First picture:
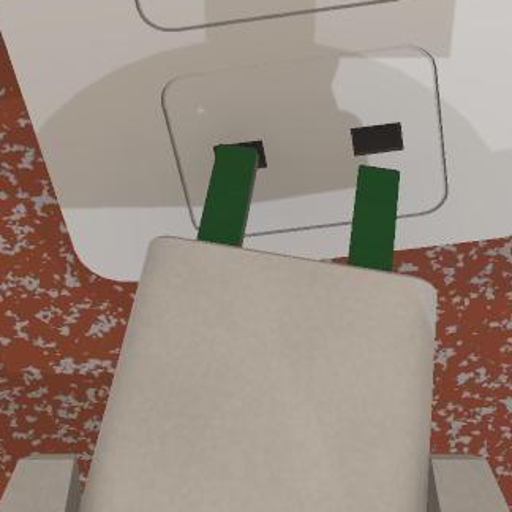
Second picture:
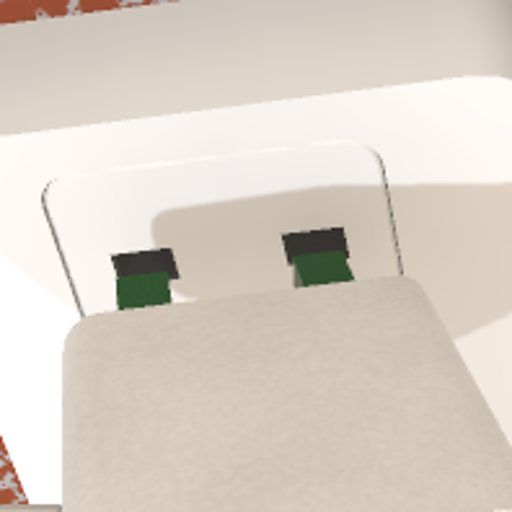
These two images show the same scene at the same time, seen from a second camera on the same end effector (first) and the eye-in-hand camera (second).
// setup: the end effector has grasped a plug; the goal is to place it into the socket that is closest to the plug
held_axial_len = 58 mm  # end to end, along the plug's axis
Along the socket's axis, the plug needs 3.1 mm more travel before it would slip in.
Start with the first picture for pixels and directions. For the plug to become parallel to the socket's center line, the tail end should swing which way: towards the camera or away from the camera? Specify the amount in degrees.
Towards, 20 deg
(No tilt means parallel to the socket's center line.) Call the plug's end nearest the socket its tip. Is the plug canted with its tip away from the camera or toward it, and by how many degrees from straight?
Tip toward the camera, 20°
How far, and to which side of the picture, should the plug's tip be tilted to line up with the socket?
12° to the left
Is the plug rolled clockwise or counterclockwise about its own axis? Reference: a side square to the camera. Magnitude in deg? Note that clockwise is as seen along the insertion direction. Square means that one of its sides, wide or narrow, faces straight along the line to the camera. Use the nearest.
Counterclockwise, 4 deg
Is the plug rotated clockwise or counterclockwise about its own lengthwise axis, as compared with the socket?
Clockwise
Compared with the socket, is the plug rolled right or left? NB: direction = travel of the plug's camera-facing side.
Right
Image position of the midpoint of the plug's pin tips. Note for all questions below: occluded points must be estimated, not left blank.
(308, 161)
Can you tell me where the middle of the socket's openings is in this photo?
(308, 148)
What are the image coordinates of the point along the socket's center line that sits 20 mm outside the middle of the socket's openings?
(315, 244)
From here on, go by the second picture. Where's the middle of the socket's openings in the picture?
(230, 256)
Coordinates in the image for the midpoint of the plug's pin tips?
(230, 277)
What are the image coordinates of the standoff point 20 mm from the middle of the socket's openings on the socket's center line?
(221, 397)
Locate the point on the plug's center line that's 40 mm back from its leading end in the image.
(284, 485)
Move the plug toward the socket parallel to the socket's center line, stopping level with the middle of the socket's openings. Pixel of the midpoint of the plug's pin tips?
(231, 257)
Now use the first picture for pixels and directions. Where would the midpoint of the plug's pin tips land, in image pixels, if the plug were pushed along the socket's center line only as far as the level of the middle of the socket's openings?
(307, 147)
